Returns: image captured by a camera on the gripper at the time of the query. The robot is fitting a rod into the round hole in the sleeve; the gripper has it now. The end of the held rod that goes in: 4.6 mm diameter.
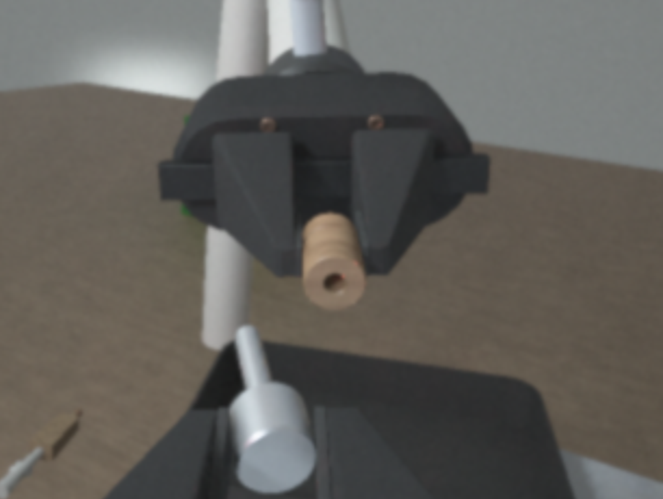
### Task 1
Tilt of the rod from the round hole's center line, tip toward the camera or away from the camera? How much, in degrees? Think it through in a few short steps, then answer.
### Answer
If it were straight, the rod would be seen about 35° from end-on
It's seen about 37° from end-on
Its back end leans 37 - 35 = 2° away from the camera, so its tip points toward the camera
Answer: toward, 2 degrees
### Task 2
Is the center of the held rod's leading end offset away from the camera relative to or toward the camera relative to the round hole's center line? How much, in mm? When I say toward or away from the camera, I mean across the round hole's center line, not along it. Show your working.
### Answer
Tip at (247,335), round hole at (334,283)
Gap along the axis ≈ 25.5 mm
Pushed straight in, it lands at (254,270)
Its miss has a component of 13.9 px toward the camera
Scale that way ≈ 3.86 px/mm
Offset = 13.9 / 3.86 = 3.6 mm
Answer: toward, 3.6 mm
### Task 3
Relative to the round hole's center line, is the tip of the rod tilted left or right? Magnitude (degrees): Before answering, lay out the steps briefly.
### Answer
Tip at (247,335)
30 mm back along its center line: (275,451)
If it were straight, that would be at (234,450)
The difference has a component of 40.2 px right
At about 6.48 px/mm, that's 40.2 / 6.48 = 6.2 mm
Its back end leans asin(6.2 / 30) = 12° that way, so its tip points left
Answer: left, 12 degrees
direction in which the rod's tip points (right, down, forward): [-0.20, -0.33, 0.92]
